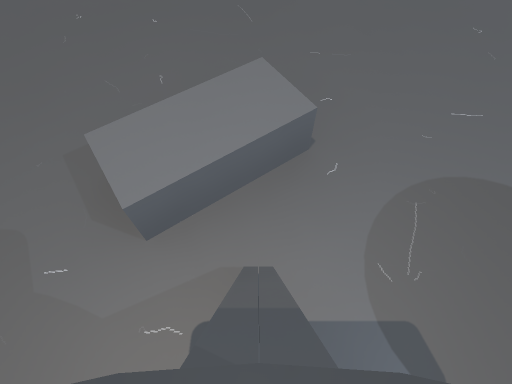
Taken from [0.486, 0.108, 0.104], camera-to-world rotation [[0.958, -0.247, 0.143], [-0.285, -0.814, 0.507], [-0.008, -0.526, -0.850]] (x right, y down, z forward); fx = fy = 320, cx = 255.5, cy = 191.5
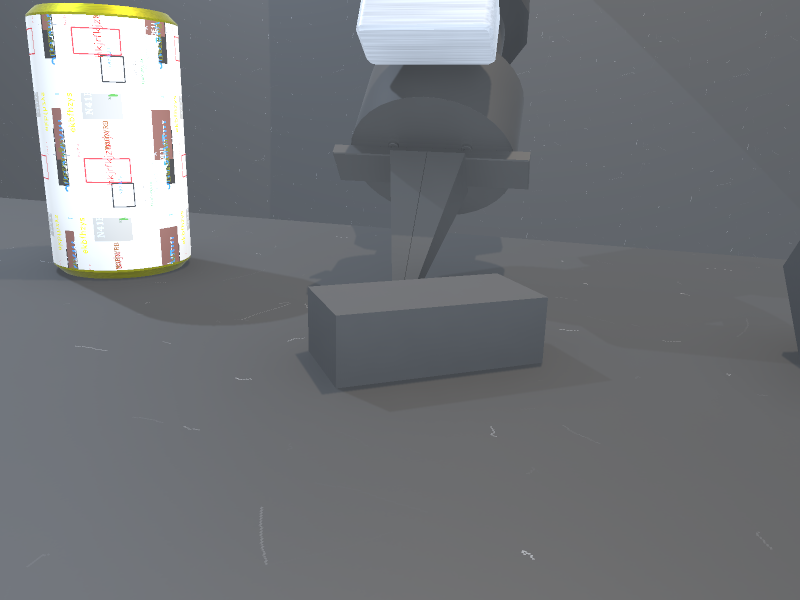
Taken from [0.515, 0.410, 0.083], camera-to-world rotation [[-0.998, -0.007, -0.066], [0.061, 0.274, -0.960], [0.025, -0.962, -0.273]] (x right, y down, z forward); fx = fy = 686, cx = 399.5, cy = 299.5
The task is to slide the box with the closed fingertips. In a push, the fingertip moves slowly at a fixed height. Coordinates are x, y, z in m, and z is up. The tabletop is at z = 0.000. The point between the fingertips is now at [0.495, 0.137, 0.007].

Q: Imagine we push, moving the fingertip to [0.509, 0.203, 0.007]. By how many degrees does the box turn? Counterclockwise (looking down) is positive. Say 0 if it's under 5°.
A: 36

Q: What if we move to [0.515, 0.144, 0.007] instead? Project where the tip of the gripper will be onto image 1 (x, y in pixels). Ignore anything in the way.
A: [310, 236]

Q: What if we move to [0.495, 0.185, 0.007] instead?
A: [222, 155]
